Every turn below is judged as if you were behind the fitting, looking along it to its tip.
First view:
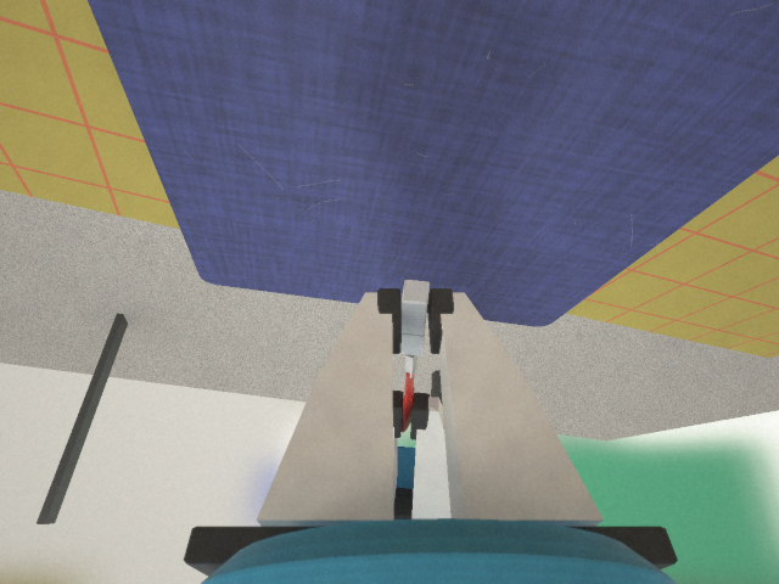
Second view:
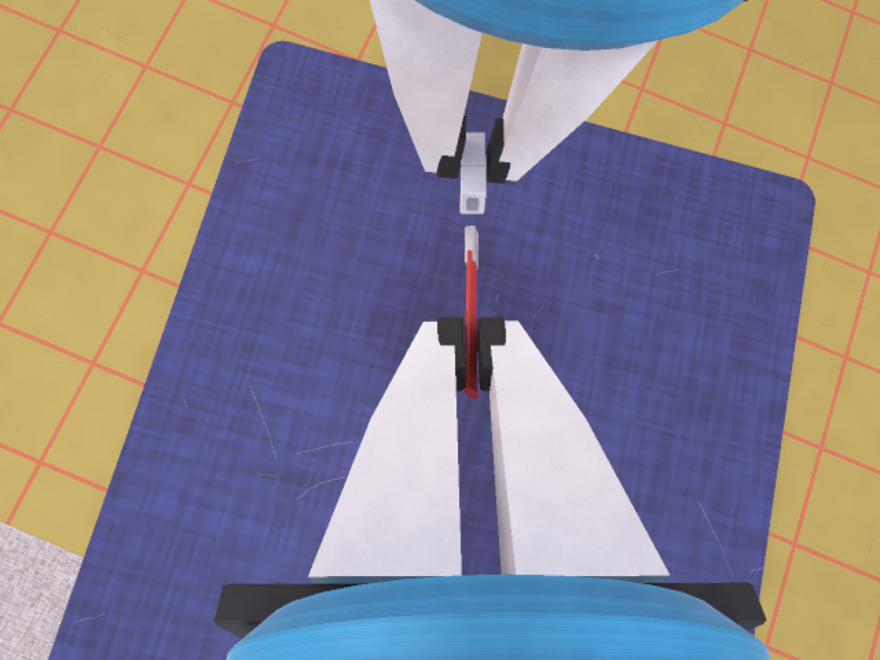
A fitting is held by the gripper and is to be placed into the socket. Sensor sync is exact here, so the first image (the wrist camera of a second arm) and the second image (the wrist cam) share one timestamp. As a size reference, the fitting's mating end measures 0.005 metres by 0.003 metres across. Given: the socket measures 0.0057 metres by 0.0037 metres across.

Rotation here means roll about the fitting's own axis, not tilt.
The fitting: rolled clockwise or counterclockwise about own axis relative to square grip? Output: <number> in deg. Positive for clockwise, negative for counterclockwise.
-17
